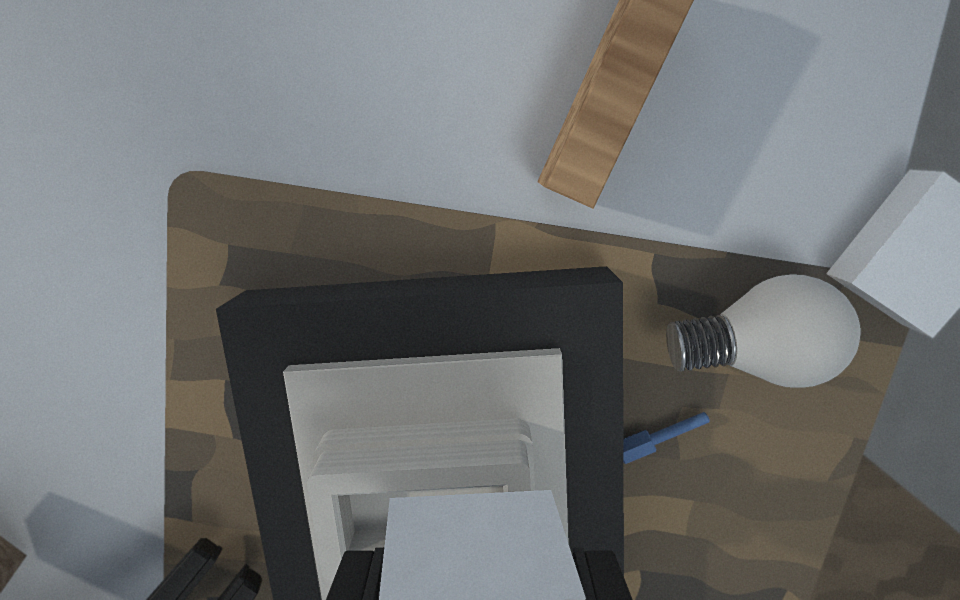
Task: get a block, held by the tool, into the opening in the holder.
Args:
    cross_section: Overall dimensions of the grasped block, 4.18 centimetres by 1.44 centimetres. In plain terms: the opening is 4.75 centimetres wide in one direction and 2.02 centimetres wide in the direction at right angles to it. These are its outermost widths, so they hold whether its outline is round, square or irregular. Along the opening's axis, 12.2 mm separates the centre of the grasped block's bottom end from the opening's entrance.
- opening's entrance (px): [422, 524]
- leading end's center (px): [471, 516]
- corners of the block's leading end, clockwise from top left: [389, 497], [550, 489], [548, 535], [392, 543]
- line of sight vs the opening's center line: 37 deg
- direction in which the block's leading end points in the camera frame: [-0.08, -0.30, 0.95]
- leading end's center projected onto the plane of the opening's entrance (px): [472, 489]
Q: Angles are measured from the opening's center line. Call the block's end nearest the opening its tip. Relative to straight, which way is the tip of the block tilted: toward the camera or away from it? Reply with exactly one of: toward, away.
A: toward
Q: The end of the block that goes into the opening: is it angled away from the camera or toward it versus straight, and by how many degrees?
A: Toward the camera, 2°
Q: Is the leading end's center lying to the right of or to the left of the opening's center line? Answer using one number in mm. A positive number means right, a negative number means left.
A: 13.0
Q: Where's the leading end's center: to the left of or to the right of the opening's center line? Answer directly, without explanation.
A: right
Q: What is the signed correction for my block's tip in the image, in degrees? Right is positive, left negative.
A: 5°
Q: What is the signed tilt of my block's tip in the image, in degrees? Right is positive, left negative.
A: -5°
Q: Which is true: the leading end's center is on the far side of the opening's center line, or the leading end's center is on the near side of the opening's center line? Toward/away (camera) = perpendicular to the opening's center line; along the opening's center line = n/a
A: near side
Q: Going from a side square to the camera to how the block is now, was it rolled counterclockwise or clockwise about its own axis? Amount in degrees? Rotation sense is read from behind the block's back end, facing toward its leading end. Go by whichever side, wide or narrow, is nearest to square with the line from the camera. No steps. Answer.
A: 5 deg clockwise
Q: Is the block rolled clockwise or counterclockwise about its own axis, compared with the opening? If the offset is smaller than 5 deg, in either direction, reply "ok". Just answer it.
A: ok
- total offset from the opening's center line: 18.3 mm
